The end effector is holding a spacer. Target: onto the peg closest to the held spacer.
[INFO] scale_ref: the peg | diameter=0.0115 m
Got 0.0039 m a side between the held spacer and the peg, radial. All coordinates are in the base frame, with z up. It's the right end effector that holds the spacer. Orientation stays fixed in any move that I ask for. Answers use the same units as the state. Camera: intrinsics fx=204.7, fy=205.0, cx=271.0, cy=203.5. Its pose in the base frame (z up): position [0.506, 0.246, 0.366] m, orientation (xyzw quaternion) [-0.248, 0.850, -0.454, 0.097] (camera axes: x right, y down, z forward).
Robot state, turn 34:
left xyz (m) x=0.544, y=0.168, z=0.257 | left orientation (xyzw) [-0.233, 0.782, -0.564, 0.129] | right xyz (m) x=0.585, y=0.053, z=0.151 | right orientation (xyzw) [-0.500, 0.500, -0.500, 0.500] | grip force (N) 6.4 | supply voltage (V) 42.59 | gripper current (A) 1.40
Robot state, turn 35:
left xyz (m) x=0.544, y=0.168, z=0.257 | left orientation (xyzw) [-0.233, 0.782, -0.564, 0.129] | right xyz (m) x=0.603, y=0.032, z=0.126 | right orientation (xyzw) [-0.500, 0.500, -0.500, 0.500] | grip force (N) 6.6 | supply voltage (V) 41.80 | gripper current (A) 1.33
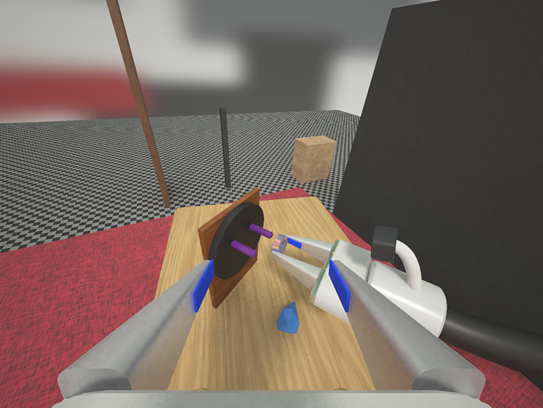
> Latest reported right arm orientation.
[-0.500, 0.500, -0.500, 0.500]

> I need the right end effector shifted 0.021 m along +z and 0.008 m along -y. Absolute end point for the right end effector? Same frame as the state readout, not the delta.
x=0.603, y=0.024, z=0.147

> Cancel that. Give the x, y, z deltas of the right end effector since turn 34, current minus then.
x=0.018, y=-0.021, z=-0.025

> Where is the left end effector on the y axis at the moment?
0.168
